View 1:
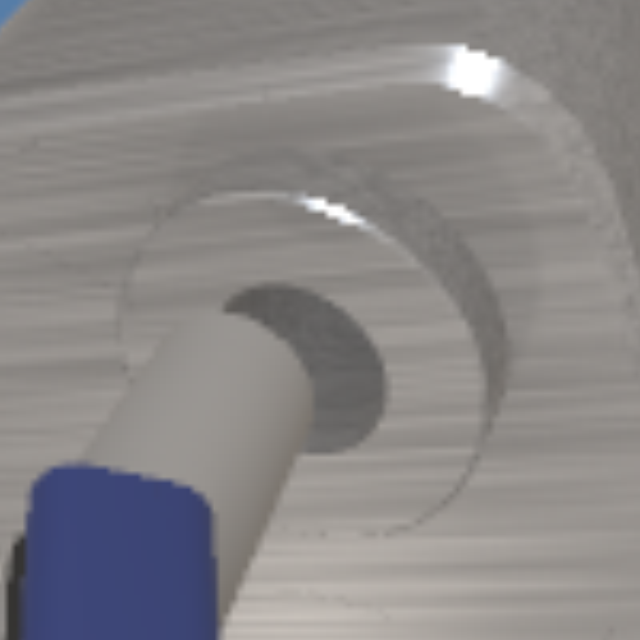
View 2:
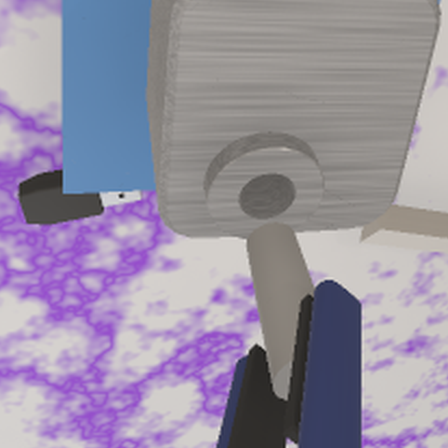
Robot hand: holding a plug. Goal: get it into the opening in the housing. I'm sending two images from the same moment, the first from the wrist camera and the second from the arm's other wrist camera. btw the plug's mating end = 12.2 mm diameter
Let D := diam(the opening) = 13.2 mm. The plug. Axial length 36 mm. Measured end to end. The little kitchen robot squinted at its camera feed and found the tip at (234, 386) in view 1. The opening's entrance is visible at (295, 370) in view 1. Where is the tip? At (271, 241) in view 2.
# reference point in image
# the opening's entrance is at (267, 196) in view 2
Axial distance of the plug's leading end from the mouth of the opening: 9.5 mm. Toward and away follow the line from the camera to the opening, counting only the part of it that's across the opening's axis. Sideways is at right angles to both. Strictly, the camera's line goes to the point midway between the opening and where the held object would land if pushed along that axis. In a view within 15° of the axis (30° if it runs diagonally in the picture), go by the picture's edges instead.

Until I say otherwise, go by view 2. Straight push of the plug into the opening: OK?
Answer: No. Shift the plug 1.9 mm right and 4.5 mm towards the camera. Then guide it straight in.
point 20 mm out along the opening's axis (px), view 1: (196, 556)
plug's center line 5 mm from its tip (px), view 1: (208, 432)
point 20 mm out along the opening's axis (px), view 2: (285, 258)
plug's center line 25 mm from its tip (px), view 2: (294, 330)
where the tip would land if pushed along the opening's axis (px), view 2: (263, 212)
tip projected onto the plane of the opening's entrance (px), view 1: (279, 306)
